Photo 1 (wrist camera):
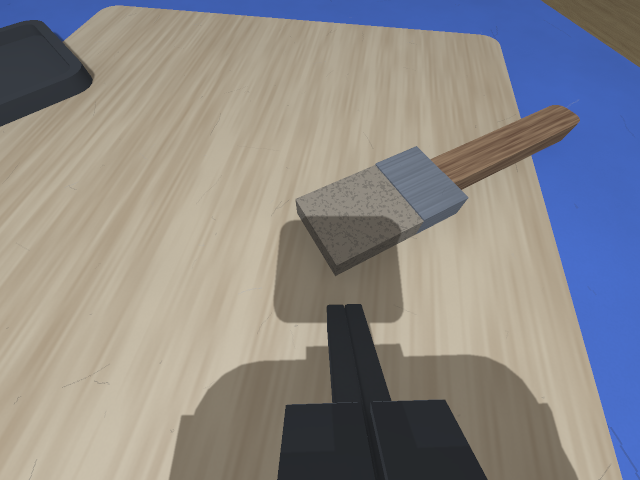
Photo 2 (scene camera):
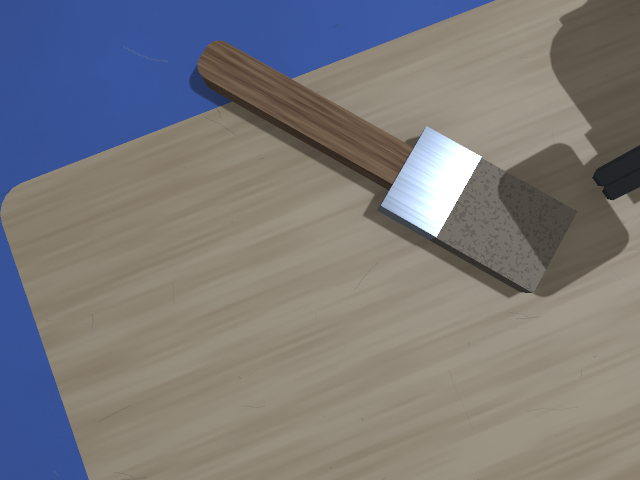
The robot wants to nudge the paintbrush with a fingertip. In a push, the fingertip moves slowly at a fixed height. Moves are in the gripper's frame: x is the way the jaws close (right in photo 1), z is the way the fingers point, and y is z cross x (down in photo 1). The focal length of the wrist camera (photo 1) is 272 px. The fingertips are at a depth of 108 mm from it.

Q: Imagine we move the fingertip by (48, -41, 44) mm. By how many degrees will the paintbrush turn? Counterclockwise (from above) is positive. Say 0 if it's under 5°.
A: -12
